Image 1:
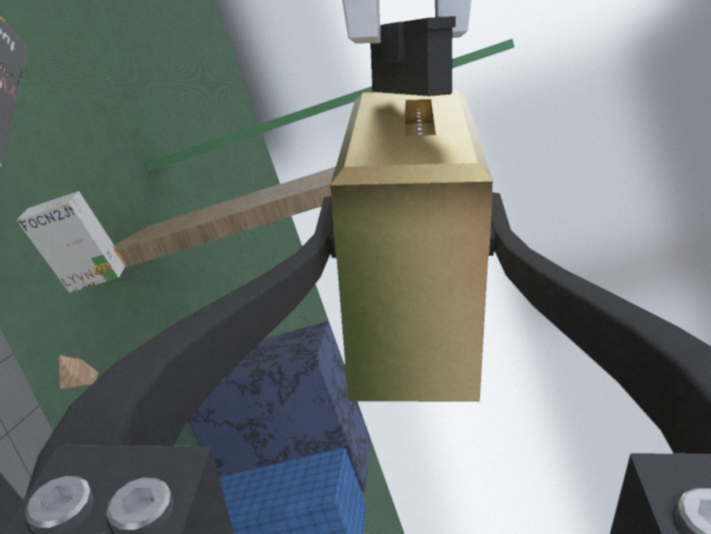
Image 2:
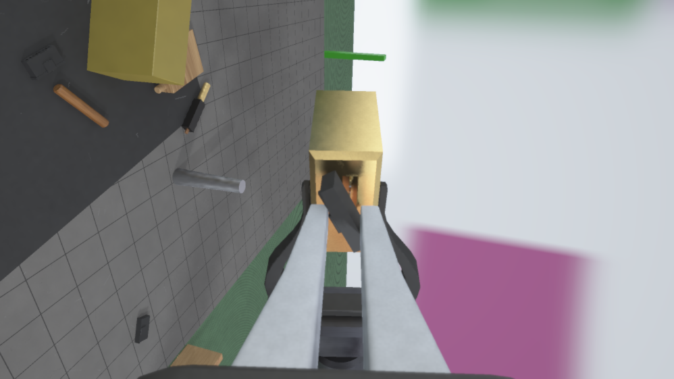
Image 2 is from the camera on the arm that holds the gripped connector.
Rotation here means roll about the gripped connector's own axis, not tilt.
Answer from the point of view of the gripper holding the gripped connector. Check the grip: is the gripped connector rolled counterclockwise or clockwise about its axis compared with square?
counterclockwise
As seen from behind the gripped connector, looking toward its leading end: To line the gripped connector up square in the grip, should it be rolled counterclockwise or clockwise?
clockwise
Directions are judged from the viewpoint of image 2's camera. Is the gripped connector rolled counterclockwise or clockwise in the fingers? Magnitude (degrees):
counterclockwise, 27°
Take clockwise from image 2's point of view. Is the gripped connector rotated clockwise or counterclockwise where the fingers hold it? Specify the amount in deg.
counterclockwise, 27°
